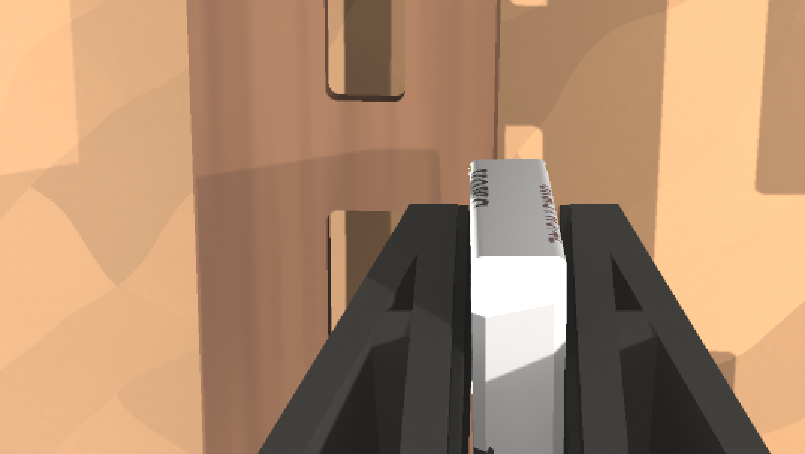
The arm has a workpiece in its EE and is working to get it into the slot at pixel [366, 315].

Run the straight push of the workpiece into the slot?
No. Shift the workpiece 13 mm left and 10 mm away from the camera. Then guide it straight in.
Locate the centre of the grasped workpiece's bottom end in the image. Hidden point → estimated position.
(507, 266)
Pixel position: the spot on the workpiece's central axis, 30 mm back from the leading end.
(518, 386)
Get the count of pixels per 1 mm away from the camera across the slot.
9.2
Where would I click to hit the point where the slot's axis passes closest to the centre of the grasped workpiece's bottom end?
(358, 347)
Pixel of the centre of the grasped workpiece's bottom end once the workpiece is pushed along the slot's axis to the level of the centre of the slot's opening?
(507, 239)
